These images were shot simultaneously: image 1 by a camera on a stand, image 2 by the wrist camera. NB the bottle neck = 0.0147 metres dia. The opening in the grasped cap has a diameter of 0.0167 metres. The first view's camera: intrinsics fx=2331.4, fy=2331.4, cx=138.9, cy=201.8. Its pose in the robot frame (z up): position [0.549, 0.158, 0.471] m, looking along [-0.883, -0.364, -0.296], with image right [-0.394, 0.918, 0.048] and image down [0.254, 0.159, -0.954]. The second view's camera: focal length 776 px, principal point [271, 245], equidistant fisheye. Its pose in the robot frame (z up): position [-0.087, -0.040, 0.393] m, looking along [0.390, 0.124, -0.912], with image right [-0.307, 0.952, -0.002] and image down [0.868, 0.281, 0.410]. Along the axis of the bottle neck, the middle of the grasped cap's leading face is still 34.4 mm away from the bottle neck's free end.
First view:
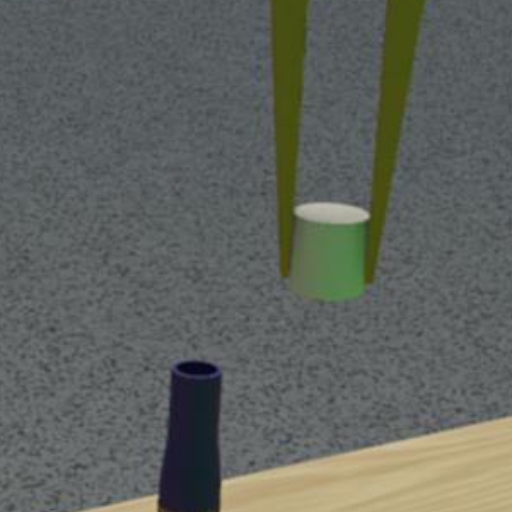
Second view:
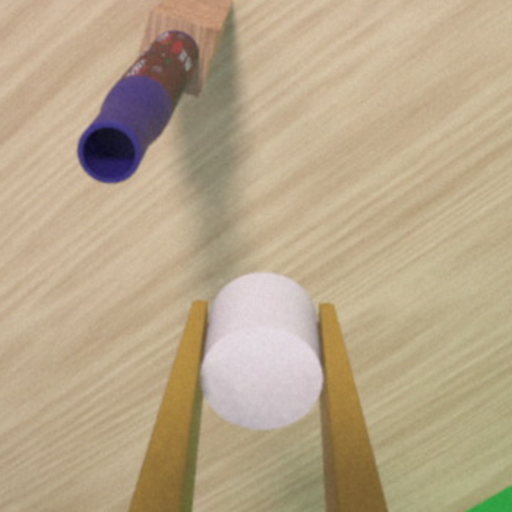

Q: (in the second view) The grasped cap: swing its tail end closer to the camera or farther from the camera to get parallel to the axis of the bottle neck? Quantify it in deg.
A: 2° farther
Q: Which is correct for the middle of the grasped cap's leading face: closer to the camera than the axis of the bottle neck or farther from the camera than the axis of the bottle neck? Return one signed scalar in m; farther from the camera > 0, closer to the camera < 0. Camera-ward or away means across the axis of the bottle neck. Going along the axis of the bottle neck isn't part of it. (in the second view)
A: +0.0113
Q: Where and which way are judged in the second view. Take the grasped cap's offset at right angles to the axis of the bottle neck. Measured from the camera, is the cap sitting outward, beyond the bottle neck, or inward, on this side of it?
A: Outward
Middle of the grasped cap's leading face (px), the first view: [326, 289]
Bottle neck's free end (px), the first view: [197, 368]
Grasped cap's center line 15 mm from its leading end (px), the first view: [329, 235]
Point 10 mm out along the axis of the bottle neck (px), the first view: [198, 335]
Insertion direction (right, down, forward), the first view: [-0.05, 0.95, 0.30]
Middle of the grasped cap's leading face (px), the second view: [263, 320]
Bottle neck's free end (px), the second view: [108, 153]
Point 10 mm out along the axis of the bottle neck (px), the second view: [99, 167]
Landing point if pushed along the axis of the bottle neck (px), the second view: [265, 245]
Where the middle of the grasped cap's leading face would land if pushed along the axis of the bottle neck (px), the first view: [317, 408]
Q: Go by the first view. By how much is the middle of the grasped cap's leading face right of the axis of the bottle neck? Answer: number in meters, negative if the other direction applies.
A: +0.0340
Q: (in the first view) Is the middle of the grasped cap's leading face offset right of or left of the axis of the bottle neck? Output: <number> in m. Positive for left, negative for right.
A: -0.0340
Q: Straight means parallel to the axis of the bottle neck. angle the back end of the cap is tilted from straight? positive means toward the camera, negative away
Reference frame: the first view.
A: -2°
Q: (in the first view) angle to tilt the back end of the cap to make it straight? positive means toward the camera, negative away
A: +2°
